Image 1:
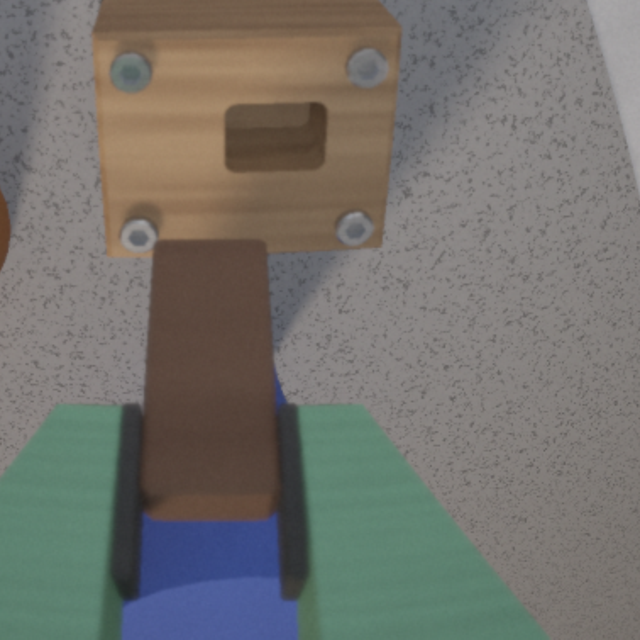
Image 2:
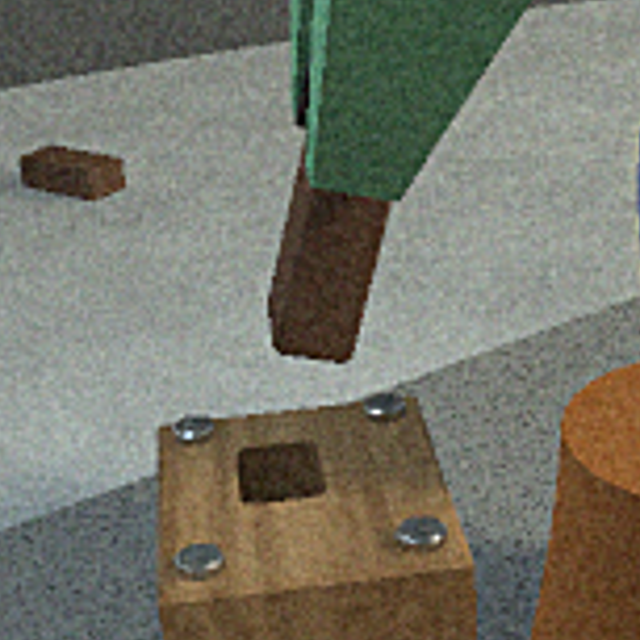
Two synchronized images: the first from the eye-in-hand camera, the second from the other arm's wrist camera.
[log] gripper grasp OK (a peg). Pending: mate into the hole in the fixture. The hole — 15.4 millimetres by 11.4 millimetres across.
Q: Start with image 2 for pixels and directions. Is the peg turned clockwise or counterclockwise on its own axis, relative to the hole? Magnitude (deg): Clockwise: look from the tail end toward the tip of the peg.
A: 0°

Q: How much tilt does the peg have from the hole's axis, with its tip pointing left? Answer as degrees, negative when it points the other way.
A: 17

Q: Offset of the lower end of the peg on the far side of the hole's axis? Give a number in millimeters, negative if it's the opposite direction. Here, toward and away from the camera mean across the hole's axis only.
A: -10.6

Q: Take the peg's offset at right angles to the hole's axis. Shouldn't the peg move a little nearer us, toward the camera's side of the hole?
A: No
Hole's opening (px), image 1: [275, 138]
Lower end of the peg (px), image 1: [209, 259]
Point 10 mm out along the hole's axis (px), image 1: [284, 169]
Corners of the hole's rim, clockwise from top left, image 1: [224, 104], [328, 101], [324, 170], [224, 173]
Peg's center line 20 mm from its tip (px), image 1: [209, 401]
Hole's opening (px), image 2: [279, 471]
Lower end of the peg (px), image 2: [306, 337]
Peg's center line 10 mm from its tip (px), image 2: [325, 261]
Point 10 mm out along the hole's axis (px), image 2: [272, 405]
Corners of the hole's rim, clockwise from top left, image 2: [234, 449], [316, 439], [327, 495], [240, 506]
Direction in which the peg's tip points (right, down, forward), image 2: [-0.25, 0.87, 0.43]
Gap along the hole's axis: 24.0 mm
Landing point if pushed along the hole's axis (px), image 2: [323, 508]
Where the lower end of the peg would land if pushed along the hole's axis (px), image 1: [203, 168]

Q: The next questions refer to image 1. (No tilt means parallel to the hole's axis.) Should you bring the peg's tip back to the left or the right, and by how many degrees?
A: The left, 5°

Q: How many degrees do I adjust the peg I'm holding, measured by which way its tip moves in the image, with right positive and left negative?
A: -5°
